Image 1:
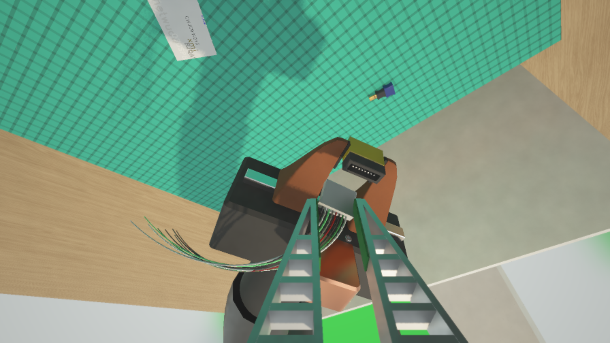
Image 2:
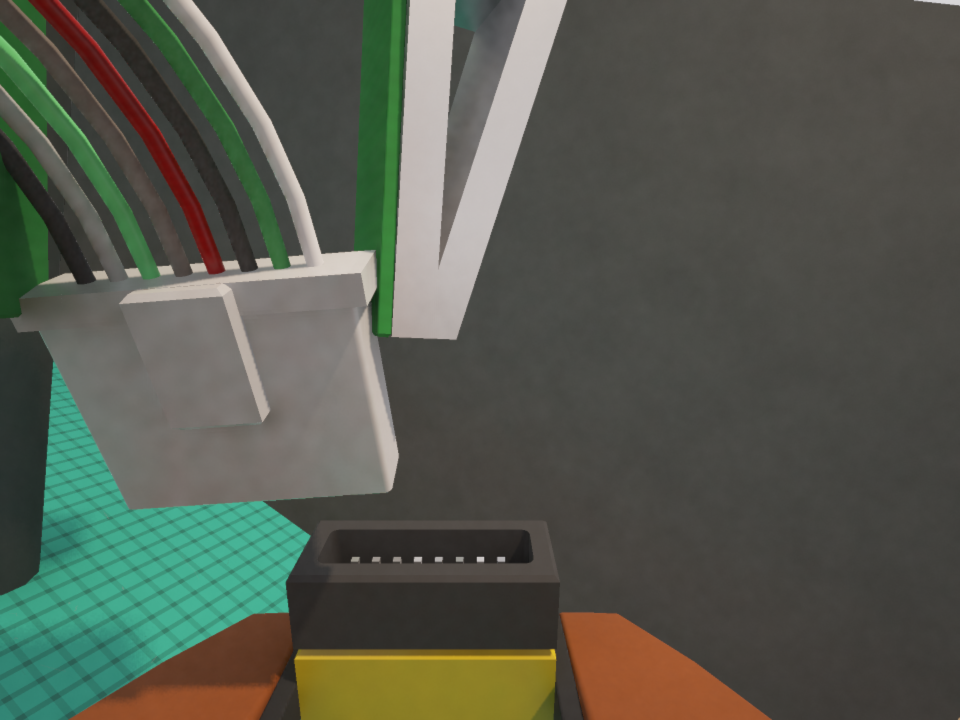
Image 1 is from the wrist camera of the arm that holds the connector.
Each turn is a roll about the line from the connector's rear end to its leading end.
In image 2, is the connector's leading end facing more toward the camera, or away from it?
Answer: Away
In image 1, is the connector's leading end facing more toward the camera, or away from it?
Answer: Away
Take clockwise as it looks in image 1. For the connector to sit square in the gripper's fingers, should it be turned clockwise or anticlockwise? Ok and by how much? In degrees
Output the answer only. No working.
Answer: Anticlockwise, 20.7°
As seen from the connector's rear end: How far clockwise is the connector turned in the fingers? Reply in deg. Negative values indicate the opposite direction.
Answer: 20.7
